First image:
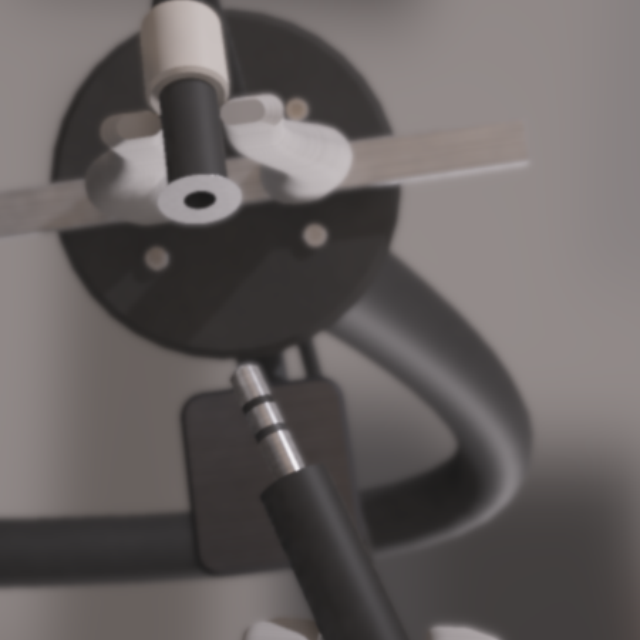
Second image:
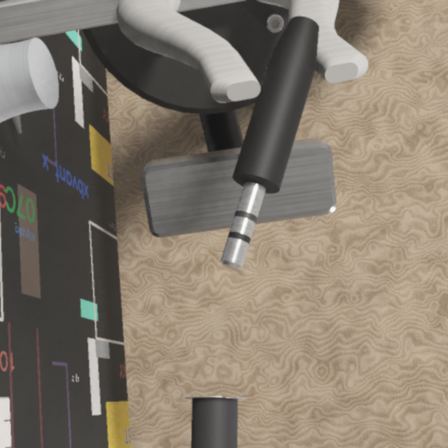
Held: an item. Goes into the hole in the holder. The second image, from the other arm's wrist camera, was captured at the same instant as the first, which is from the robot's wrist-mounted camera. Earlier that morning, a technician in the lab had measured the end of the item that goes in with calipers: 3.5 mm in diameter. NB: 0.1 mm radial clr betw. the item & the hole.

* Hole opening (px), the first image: (199, 199)
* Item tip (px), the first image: (241, 370)
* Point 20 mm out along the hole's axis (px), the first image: (218, 356)
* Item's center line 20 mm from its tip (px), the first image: (317, 534)
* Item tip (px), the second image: (230, 267)
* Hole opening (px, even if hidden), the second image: (214, 398)
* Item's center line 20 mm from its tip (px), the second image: (266, 149)
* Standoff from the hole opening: 19.6 mm
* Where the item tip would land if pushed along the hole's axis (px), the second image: (228, 397)
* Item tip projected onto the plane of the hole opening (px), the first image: (223, 221)

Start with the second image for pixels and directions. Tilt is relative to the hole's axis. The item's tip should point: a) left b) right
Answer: b

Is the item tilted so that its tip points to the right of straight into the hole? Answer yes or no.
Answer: no

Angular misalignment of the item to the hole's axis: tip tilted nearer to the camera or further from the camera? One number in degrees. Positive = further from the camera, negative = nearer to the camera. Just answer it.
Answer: 2

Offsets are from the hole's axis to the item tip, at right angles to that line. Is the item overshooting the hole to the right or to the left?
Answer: right

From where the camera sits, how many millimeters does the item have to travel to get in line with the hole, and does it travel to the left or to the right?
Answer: 2.1 mm, to the left

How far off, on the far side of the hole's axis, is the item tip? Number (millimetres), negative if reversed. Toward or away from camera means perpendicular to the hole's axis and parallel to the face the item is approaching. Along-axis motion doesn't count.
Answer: -5.1
